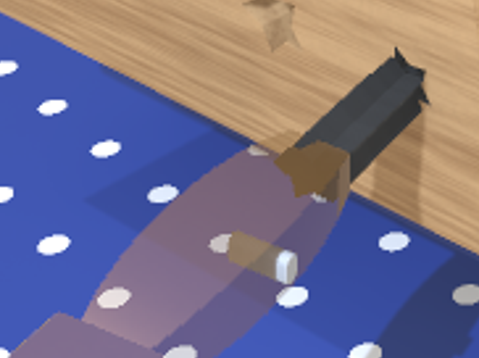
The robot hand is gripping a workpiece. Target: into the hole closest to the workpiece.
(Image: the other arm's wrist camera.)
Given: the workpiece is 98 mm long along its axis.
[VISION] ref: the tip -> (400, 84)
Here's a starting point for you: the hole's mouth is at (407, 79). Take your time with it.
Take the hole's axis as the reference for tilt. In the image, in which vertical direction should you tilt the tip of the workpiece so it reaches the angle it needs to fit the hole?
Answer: Down
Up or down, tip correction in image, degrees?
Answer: Down 9°
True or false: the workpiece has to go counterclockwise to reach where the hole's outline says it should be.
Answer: True.
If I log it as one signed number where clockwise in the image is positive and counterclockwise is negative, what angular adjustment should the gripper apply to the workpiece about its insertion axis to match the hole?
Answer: -11°
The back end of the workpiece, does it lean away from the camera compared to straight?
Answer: No
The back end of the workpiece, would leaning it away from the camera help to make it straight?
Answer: Yes
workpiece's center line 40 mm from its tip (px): (197, 280)
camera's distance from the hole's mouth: 18.4 cm
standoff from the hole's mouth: 1.4 mm
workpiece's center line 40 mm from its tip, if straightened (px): (113, 250)
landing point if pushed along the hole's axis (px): (408, 79)
